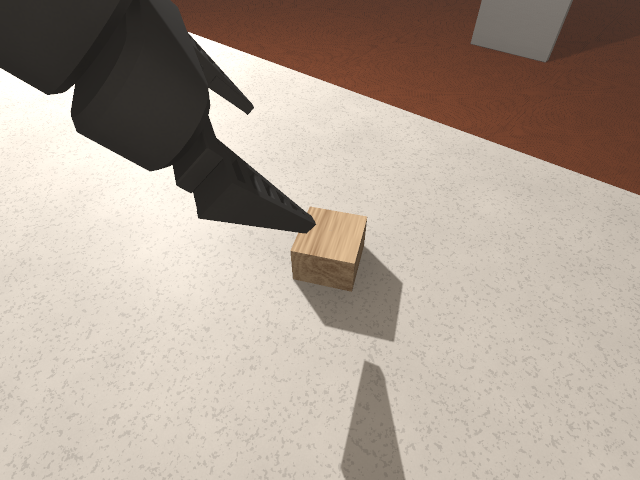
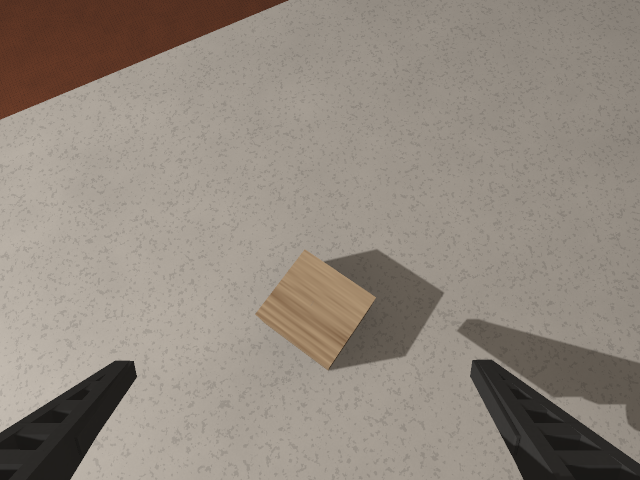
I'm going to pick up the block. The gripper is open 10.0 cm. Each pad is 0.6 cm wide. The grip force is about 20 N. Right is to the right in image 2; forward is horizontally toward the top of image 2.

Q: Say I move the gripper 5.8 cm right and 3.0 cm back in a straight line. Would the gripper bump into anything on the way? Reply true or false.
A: false
